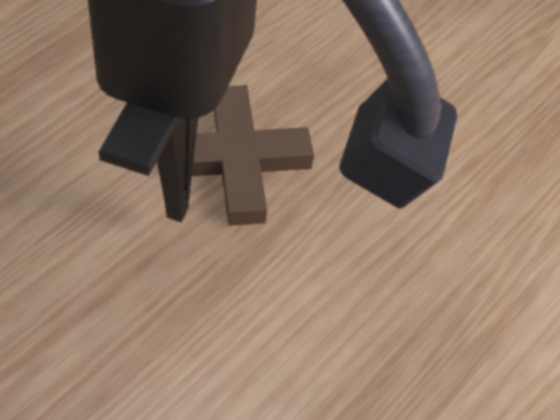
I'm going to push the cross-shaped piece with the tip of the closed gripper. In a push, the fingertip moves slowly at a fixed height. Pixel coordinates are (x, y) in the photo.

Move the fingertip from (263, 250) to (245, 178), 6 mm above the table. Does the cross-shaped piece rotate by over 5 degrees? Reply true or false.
false

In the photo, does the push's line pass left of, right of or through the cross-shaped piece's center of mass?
Through it

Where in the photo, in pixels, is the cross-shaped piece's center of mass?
(238, 152)

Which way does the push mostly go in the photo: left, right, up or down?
up
